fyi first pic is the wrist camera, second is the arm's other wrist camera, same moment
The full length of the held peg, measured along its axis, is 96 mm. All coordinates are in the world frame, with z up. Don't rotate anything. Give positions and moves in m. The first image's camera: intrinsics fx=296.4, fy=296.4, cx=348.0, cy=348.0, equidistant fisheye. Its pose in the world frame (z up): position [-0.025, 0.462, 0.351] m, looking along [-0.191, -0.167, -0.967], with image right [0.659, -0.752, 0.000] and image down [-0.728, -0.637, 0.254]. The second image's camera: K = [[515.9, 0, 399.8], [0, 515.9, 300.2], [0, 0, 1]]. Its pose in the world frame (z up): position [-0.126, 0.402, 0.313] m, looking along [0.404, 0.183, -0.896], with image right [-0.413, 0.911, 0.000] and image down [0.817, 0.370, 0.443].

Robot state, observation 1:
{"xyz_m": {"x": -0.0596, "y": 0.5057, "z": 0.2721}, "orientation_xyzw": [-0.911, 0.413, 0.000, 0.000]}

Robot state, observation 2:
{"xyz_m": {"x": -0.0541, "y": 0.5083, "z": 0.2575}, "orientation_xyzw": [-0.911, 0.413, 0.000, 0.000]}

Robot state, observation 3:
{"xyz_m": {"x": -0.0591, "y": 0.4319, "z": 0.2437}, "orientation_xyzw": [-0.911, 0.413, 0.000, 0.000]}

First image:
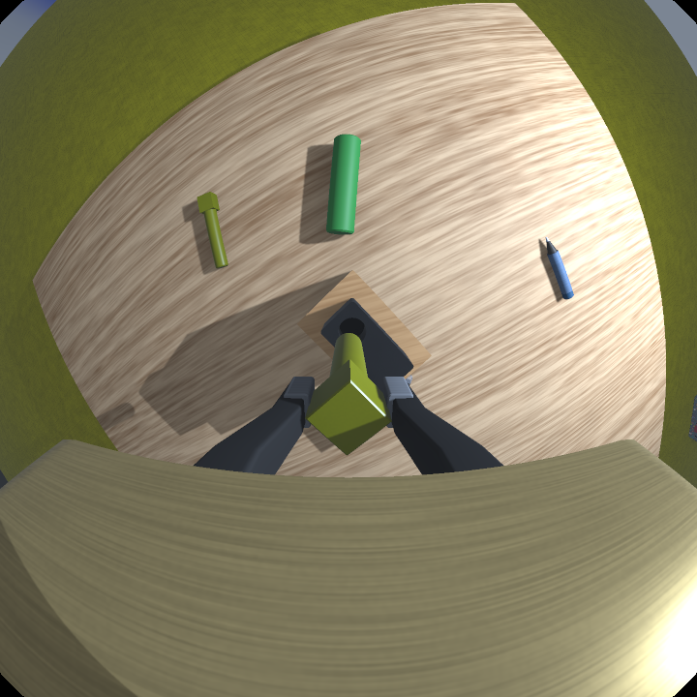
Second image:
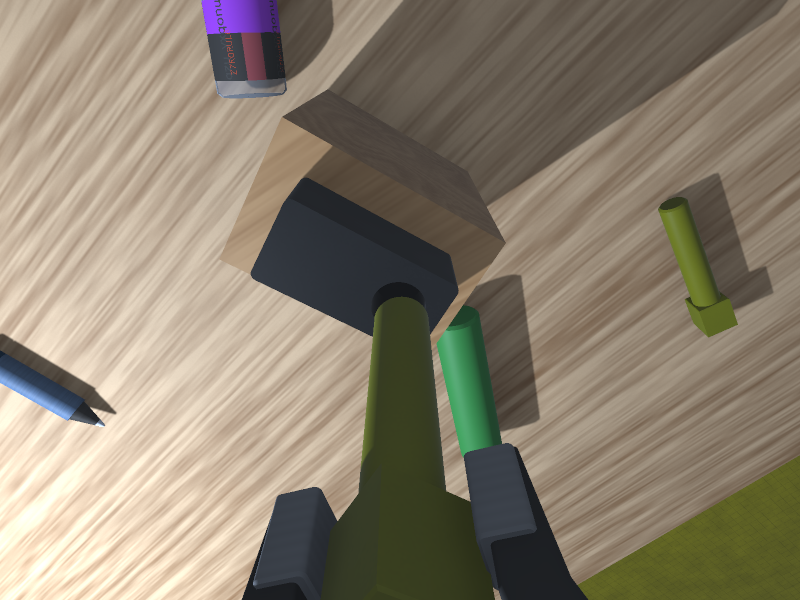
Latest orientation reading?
[-0.911, 0.413, 0.000, 0.000]
